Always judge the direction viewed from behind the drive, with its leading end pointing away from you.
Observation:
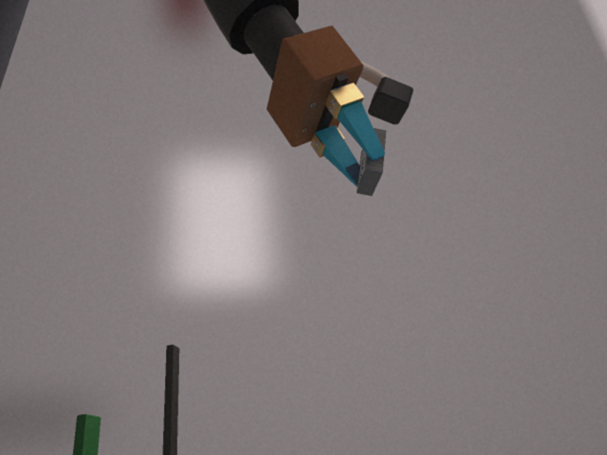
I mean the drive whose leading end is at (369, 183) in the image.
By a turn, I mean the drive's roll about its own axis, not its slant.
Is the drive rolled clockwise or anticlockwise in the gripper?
clockwise
